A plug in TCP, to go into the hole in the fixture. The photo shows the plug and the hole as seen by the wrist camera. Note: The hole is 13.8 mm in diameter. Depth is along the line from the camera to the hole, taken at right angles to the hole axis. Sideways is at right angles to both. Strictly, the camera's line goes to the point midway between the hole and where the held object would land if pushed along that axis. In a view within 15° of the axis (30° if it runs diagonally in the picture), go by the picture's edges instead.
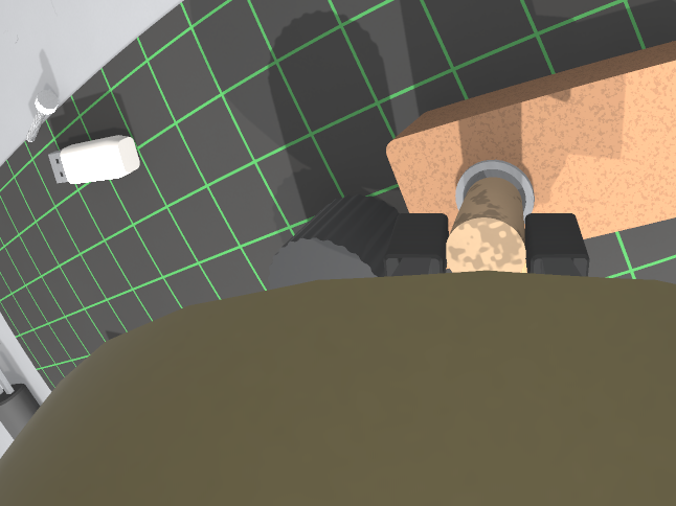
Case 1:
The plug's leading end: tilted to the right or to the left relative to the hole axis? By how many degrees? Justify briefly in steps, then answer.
Leading end at (493, 203)
20 mm back along its center line: (486, 247)
If it were straight, that would be at (474, 246)
The difference has a component of 10.8 px to the right
At about 5.53 px/mm, that's 10.8 / 5.53 = 2.0 mm
Its tail end leans asin(2.0 / 20) = 6° that way, so its leading end points to the left
=> left, 6°
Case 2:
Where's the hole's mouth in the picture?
(494, 199)
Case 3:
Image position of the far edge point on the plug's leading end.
(483, 227)
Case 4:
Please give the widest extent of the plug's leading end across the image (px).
57 px
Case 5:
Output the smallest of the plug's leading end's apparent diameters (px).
52 px
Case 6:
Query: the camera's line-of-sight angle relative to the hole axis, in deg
25°
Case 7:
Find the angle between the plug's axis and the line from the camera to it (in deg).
24°
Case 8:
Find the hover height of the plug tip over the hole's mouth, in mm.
0.8 mm
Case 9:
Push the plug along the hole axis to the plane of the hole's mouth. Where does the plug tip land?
(494, 202)
